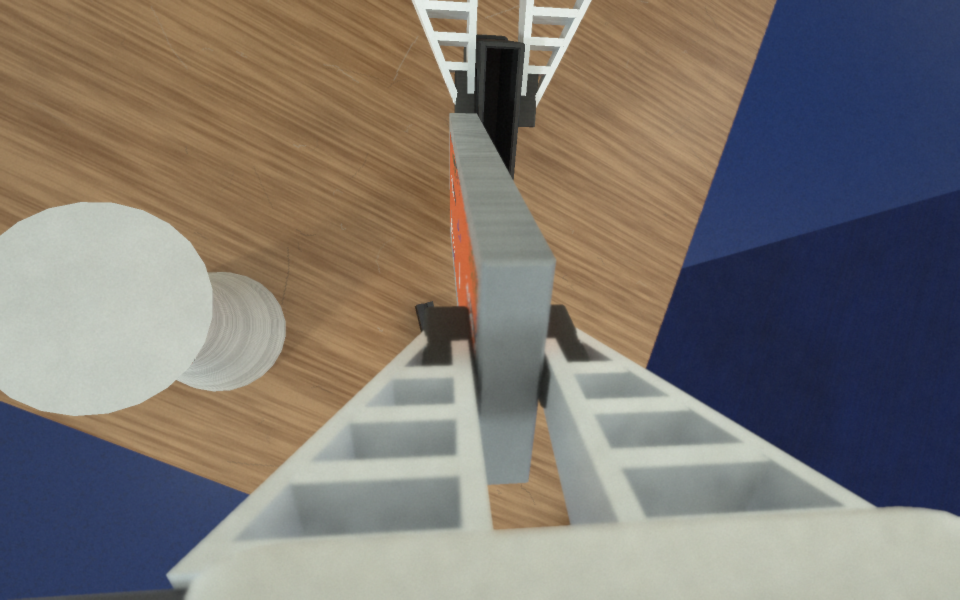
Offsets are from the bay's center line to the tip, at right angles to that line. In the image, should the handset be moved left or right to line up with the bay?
Right
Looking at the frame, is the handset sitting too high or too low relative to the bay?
Too low
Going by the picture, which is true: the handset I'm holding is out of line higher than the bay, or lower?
lower
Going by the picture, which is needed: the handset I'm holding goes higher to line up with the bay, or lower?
higher
